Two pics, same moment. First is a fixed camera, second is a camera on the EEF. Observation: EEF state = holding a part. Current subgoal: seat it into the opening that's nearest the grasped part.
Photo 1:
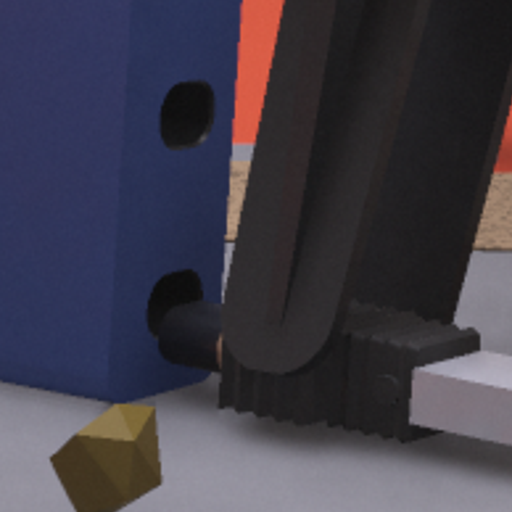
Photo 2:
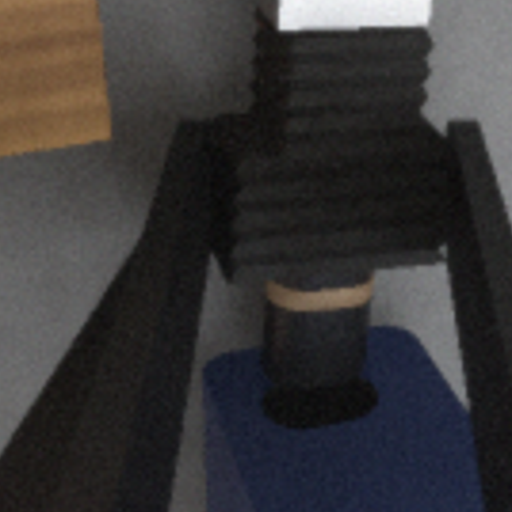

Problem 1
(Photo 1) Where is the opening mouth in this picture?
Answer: (175, 304)

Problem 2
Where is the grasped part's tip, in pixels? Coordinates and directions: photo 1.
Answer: (184, 331)

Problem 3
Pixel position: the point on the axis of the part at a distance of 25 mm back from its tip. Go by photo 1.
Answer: (301, 355)

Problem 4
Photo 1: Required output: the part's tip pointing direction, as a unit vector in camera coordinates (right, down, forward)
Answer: [-0.91, -0.16, 0.40]

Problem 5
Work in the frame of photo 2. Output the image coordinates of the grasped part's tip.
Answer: (312, 368)

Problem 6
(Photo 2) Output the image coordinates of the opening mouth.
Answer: (320, 399)

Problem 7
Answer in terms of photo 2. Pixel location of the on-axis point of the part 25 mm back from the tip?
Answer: (325, 216)

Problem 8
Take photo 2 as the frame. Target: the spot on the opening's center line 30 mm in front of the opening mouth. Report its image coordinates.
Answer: (320, 216)

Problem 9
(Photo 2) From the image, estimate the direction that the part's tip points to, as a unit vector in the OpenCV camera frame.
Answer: [-0.08, 0.96, 0.28]

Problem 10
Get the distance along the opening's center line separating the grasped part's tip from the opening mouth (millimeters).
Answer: 2.5 mm

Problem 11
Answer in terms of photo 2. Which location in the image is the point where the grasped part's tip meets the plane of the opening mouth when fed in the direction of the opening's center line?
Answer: (312, 382)

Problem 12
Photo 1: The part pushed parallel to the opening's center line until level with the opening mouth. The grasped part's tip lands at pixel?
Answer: (172, 329)

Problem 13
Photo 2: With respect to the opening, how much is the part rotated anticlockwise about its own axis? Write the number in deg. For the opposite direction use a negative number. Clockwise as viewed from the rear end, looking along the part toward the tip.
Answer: 1

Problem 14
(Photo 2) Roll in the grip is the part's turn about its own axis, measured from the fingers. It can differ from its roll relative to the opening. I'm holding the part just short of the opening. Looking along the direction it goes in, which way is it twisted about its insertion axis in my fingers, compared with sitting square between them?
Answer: Counterclockwise

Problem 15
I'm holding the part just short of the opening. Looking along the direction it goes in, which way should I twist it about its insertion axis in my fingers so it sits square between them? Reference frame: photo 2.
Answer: Clockwise

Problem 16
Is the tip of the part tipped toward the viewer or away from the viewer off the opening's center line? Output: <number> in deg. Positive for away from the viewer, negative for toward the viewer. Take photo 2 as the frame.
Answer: -1

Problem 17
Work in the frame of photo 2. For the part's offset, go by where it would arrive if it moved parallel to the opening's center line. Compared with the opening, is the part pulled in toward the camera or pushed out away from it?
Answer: Pushed out

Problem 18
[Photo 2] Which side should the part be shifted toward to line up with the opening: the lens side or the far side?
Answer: the lens side

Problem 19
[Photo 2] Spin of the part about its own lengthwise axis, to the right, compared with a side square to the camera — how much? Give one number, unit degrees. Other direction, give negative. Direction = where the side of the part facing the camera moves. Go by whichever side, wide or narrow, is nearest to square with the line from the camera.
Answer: 21

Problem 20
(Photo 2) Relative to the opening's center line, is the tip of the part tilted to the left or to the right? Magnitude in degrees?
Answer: Left, 4°

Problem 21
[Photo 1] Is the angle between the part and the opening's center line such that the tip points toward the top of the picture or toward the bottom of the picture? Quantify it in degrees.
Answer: Up, 1°
